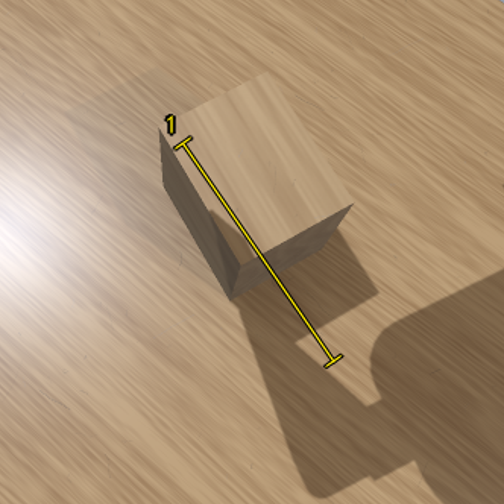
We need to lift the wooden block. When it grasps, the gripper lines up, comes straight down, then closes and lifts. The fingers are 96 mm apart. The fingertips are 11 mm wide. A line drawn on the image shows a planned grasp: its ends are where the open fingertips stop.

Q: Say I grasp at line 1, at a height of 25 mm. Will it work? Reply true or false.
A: true
